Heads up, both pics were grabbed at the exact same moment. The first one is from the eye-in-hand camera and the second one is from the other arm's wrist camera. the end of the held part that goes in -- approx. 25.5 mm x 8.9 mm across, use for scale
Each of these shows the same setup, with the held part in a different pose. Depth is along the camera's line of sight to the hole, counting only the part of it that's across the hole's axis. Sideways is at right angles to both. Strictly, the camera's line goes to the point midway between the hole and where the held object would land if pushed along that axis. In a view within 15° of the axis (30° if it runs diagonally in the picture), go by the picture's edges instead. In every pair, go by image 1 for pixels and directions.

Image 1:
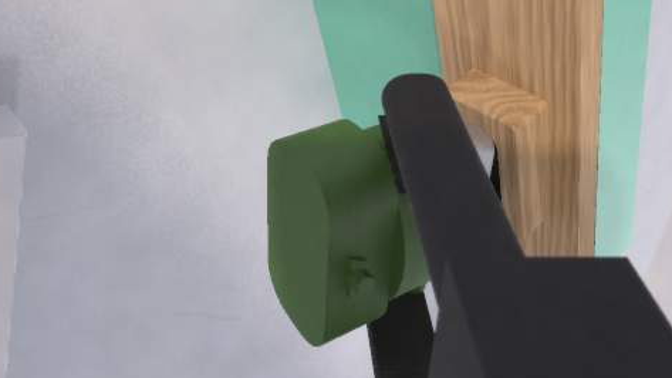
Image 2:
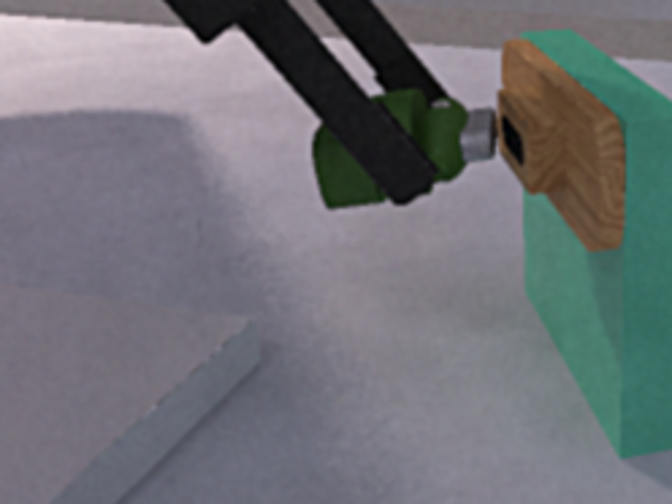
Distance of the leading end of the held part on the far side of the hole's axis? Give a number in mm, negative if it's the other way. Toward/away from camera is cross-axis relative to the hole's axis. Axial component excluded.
-3.6
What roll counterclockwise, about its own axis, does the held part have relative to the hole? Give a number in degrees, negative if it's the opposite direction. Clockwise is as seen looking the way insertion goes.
-1
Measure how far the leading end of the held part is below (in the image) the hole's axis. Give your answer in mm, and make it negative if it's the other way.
-0.3
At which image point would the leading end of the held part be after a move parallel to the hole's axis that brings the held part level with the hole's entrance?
(487,162)
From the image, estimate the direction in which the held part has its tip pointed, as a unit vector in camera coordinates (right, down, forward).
[0.88, -0.22, 0.43]

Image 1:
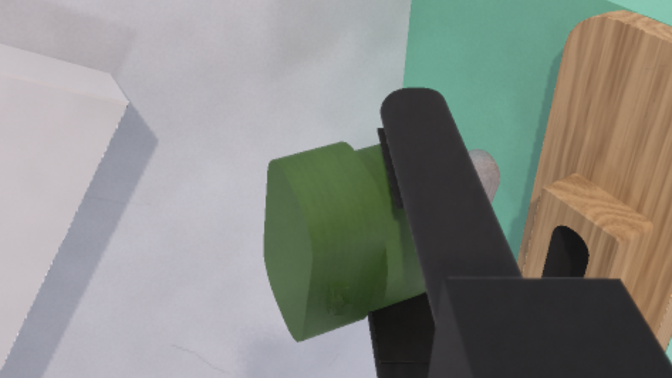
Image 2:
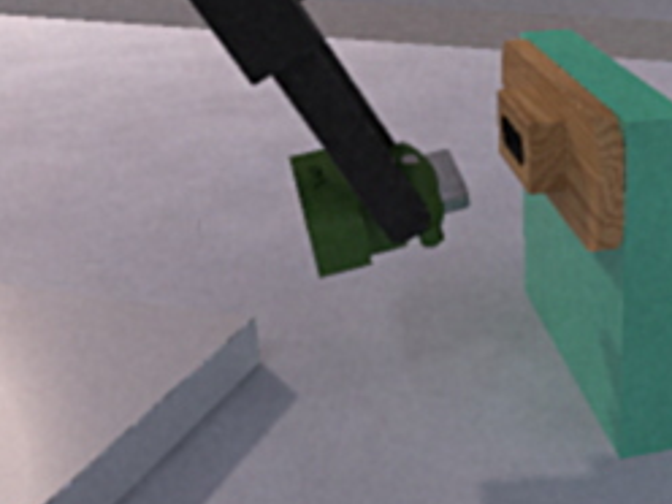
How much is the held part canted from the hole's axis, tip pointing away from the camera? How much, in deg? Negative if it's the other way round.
-6
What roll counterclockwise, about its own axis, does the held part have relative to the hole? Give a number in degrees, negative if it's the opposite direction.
-12
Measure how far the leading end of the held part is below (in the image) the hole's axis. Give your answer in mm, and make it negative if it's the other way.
-22.3
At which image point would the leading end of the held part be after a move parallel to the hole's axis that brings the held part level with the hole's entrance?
(519,176)
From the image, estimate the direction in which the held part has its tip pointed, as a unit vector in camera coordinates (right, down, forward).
[0.93, -0.20, 0.30]

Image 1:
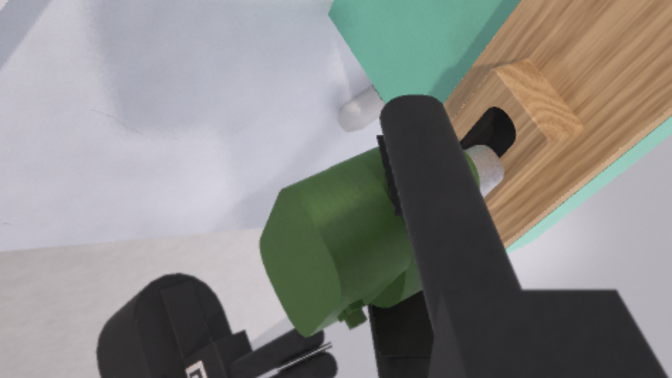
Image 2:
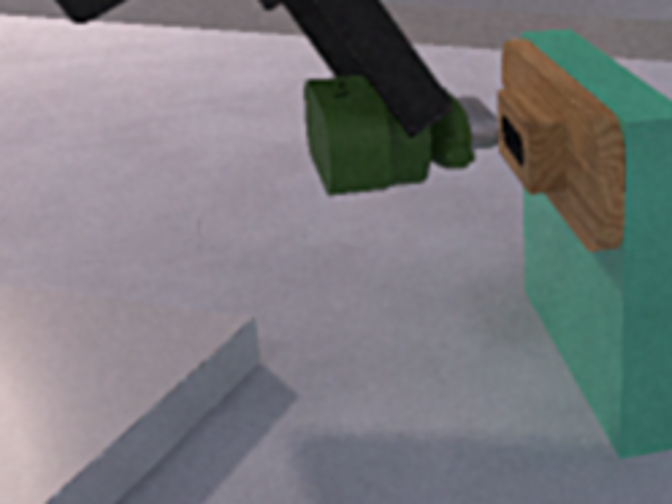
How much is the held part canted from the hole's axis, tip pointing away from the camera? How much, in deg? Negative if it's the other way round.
-4
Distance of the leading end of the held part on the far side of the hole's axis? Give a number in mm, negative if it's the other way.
-1.8
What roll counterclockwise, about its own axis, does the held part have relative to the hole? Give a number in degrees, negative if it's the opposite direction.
-2
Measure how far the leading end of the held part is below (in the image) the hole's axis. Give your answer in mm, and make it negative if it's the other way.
+5.9
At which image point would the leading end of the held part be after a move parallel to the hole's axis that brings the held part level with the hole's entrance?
(497,169)
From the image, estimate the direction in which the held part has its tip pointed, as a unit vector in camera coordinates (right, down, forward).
[0.88, -0.30, 0.38]
